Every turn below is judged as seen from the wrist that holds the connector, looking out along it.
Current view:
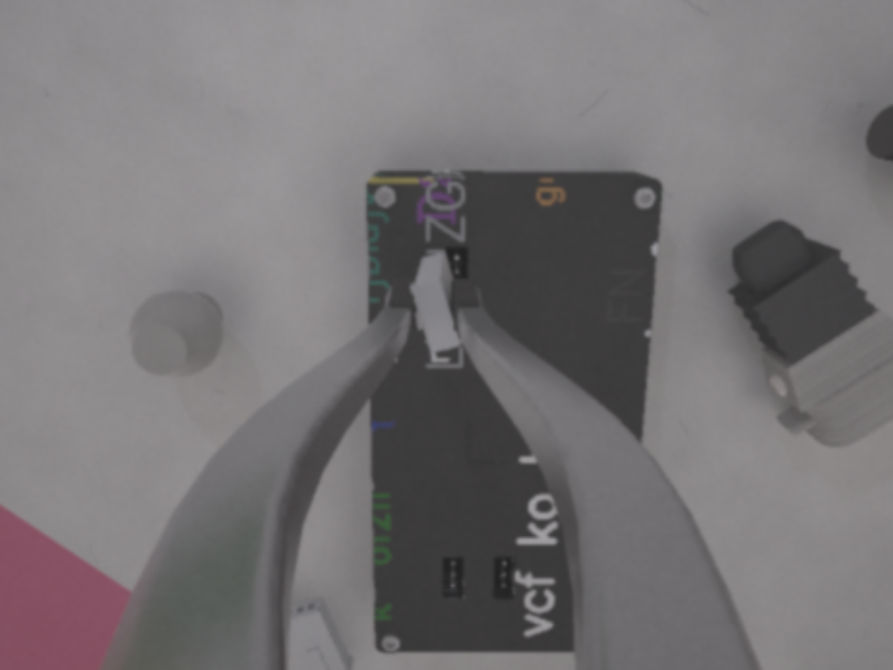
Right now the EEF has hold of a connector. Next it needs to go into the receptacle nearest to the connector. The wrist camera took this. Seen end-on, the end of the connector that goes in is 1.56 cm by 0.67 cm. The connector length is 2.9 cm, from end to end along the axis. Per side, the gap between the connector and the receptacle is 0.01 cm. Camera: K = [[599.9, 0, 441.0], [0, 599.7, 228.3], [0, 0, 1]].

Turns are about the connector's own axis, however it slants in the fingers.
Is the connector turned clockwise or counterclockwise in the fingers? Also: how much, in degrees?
Counterclockwise, 17 degrees

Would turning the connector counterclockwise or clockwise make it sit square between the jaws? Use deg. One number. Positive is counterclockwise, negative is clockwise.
-17
